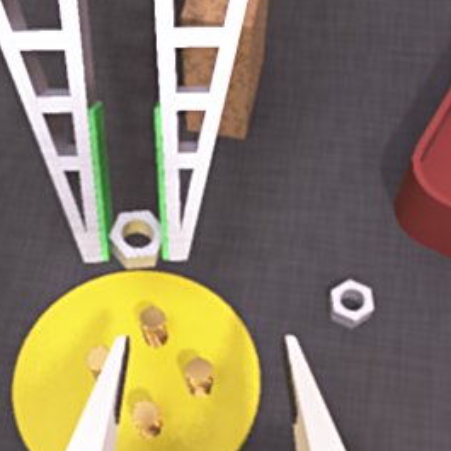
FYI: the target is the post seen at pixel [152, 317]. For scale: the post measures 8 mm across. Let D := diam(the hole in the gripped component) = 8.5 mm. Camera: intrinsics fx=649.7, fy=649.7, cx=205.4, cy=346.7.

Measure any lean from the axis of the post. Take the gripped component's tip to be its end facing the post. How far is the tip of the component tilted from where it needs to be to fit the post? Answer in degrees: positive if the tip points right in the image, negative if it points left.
-7°
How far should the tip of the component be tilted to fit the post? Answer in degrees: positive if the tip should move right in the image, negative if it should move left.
+7°
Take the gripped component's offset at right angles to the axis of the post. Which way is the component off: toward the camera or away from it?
Away from the camera, 7.9 mm.
